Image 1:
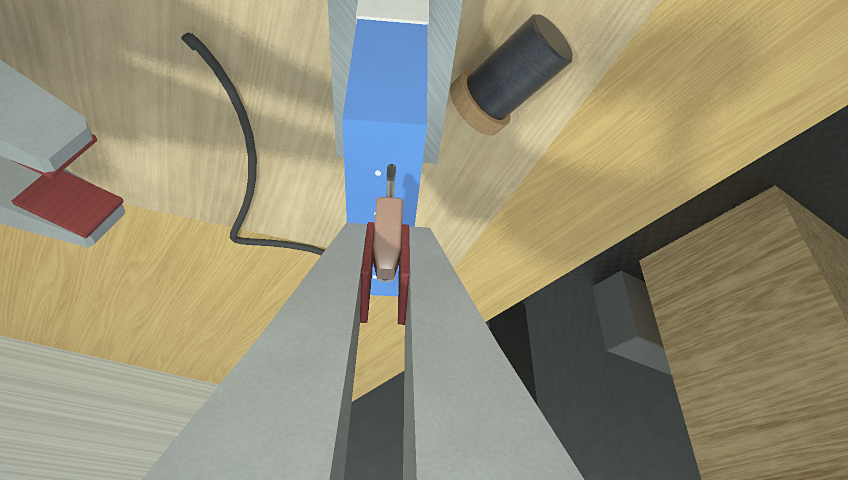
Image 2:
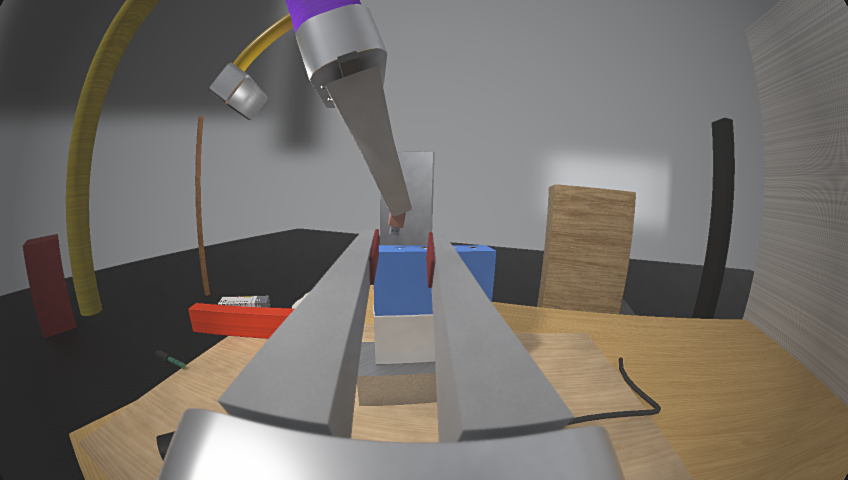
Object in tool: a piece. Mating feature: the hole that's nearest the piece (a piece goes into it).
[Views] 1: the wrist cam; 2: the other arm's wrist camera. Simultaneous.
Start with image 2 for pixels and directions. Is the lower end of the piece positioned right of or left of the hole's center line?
Left
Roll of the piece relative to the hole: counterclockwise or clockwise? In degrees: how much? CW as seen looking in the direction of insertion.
0°
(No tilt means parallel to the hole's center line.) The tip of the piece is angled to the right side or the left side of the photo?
It is angled to the left side.
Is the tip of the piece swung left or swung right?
It's swung left.
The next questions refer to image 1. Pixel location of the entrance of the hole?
x=391, y=173
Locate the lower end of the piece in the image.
x=390, y=187
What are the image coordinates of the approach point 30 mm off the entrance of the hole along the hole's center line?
x=386, y=247
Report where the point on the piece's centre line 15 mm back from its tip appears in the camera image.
x=388, y=230
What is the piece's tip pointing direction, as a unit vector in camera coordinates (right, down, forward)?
[0.02, -0.89, 0.45]
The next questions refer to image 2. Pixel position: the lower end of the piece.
x=393, y=234
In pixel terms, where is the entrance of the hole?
x=399, y=247
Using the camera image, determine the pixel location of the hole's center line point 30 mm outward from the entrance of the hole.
x=400, y=211
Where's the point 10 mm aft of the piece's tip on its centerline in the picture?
x=396, y=222
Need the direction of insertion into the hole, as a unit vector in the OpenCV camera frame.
[-0.03, 0.98, 0.17]
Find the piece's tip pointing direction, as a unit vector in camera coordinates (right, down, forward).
[-0.20, 0.97, 0.14]
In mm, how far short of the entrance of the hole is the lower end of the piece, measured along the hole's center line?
11 mm
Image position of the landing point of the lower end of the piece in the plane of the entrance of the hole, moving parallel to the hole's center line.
x=393, y=247
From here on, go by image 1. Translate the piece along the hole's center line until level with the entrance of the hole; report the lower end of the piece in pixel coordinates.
x=391, y=162
